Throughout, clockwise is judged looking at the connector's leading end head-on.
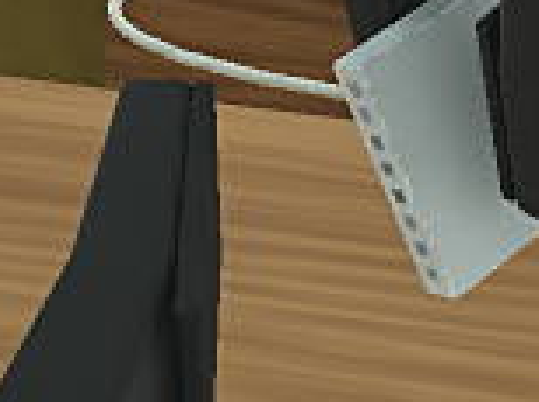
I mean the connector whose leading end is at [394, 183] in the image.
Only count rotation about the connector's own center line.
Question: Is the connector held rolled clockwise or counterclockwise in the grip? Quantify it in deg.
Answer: Counterclockwise, 23.9°
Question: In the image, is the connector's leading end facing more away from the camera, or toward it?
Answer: Toward
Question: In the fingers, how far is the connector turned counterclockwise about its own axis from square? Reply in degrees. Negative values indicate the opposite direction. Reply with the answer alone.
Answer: 23.9
